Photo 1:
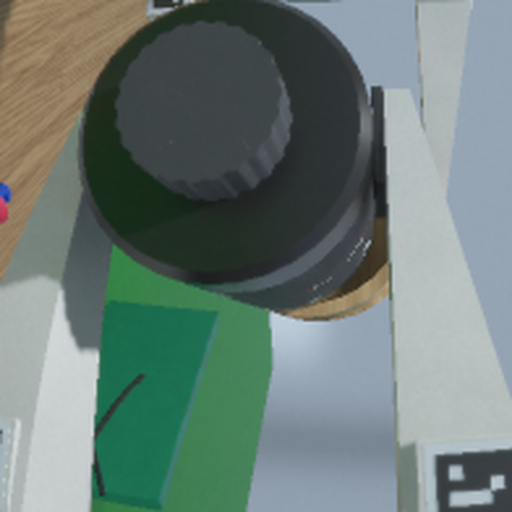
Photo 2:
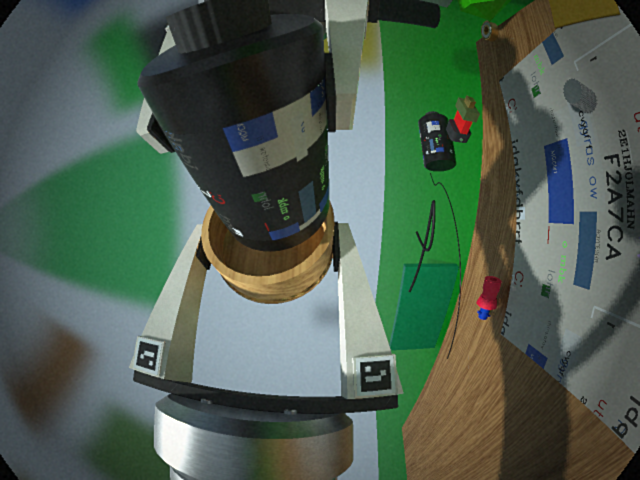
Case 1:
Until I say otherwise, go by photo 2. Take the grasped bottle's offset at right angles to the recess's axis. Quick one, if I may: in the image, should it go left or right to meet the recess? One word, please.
left
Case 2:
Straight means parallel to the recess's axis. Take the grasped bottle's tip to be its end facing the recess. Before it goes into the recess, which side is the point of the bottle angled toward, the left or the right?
It's angled toward the right.
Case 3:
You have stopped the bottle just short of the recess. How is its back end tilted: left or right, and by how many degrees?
Left, 4°
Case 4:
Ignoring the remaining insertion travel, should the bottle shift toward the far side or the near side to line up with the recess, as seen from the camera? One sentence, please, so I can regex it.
It should shift toward the near side.
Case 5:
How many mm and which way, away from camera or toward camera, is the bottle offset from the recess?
4 mm away from the camera.
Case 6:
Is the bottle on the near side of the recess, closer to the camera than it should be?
No
